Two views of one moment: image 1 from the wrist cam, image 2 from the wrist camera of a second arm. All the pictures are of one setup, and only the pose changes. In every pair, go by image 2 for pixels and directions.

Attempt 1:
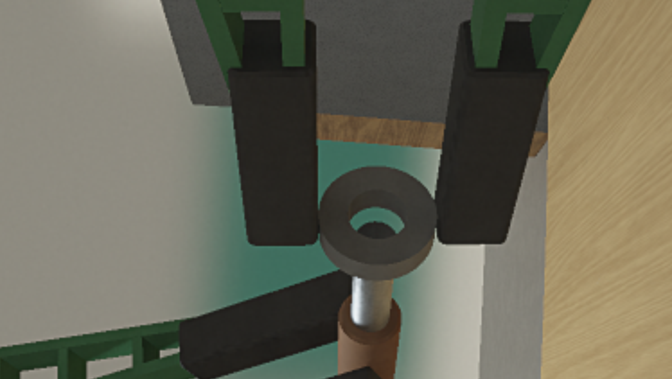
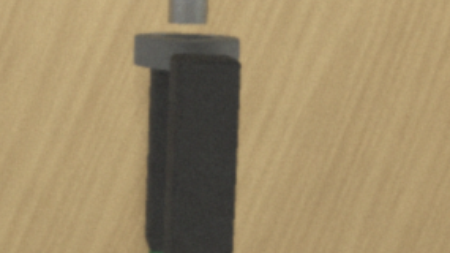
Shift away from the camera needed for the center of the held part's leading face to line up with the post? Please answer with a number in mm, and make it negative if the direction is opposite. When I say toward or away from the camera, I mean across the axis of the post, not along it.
0.0
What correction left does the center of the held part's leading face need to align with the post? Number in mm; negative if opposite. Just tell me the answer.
0.0
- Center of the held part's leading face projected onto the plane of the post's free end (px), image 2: [187, 23]
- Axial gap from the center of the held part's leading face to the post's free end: 2.1 mm

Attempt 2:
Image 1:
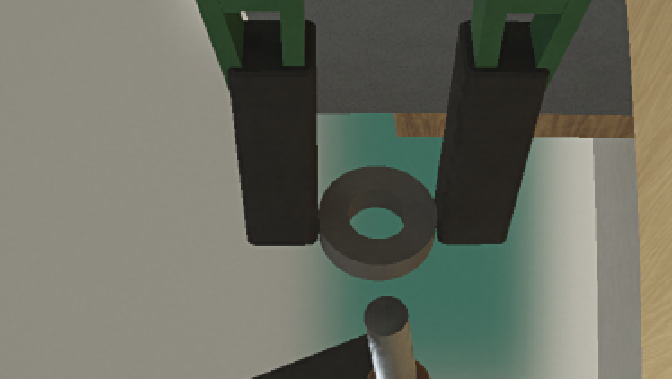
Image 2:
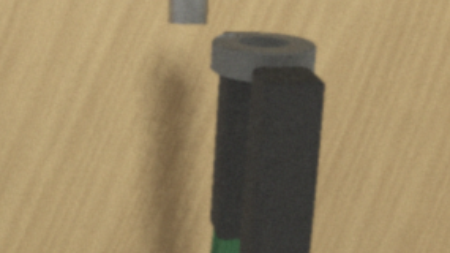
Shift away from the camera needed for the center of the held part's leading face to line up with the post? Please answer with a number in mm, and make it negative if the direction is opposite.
-1.6
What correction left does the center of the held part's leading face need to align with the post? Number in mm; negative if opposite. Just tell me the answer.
12.4
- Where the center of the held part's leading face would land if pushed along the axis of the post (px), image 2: [264, 25]
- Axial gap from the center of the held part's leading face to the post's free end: 2.7 mm

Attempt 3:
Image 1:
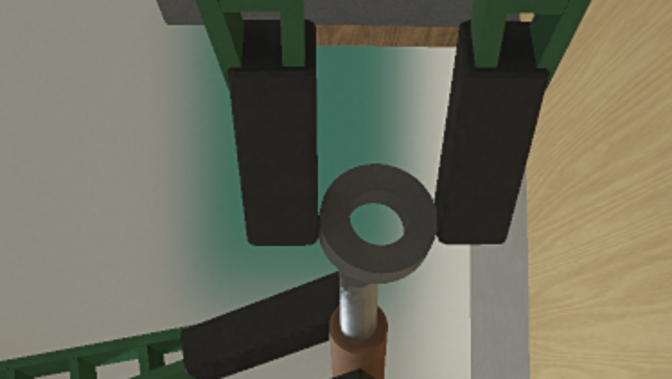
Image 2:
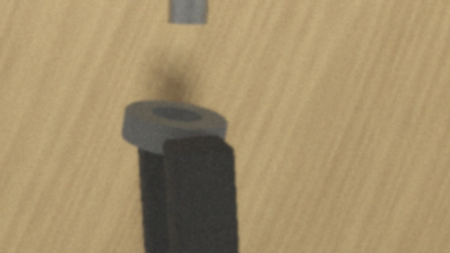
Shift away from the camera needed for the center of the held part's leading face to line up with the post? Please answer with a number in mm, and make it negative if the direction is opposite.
-2.1
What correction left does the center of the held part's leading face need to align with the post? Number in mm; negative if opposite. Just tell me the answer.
-1.2
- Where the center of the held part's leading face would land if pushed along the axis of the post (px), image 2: [180, 22]
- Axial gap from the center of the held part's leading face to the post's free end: 15.1 mm

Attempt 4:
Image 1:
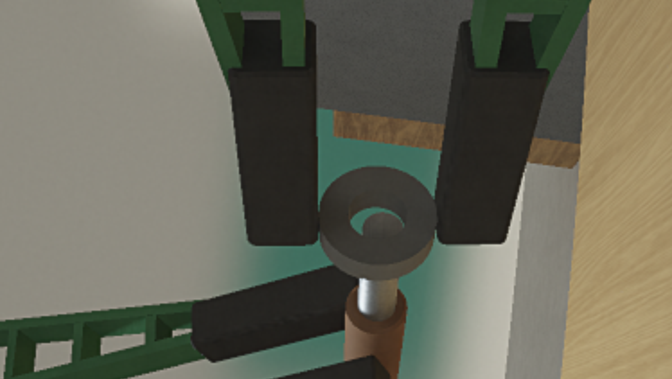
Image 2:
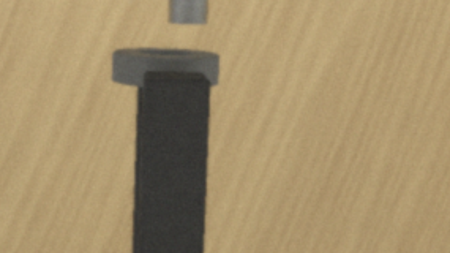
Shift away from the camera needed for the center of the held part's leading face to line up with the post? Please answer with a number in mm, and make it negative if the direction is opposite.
1.5
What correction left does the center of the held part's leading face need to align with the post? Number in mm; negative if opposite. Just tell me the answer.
-3.2
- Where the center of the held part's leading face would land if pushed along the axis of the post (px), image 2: [167, 23]
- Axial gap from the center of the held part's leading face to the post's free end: 4.7 mm

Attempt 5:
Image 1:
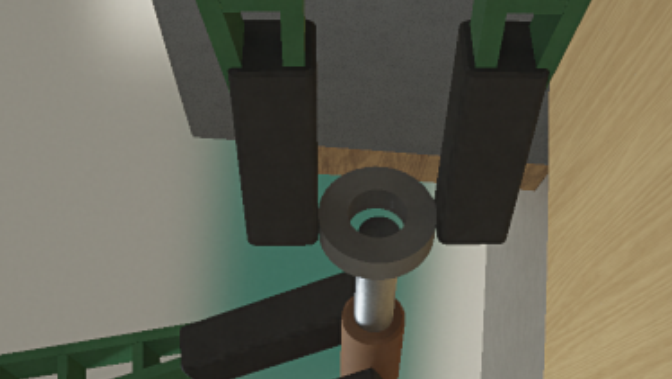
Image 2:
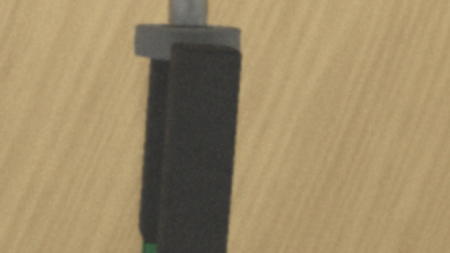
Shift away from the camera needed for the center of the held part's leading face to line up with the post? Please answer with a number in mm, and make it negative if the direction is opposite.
0.5
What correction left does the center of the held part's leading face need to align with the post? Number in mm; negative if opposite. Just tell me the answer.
0.1
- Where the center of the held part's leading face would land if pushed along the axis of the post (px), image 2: [188, 23]
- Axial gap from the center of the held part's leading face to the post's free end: 0.5 mm
